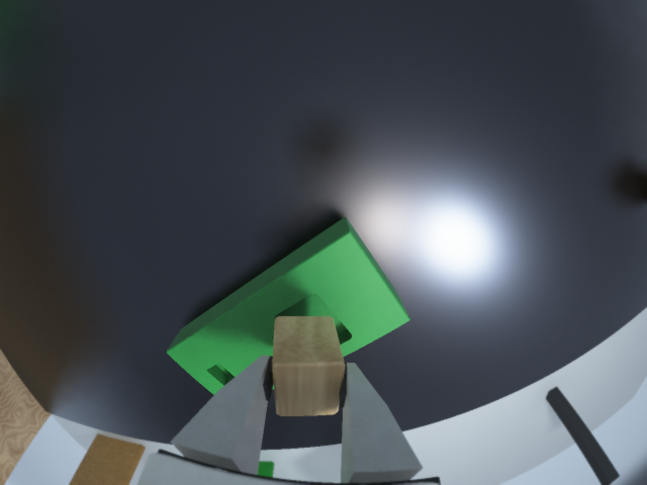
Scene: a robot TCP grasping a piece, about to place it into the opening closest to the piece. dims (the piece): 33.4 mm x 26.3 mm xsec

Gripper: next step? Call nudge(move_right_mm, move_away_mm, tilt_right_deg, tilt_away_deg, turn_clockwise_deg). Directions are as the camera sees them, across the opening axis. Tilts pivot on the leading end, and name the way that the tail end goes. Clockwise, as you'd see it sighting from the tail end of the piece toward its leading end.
nudge(4.4, -1.6, -7, 1, -39)
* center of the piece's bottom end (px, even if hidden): (303, 343)
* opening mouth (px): (313, 328)
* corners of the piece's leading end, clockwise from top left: (277, 316), (331, 316), (326, 365), (279, 366)
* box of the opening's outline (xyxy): [272, 291, 354, 358]
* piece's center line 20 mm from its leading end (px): (306, 373)
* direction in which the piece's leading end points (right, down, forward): [-0.14, -0.33, 0.93]
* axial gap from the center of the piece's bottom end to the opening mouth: 11.0 mm
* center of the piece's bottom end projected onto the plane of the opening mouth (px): (304, 329)
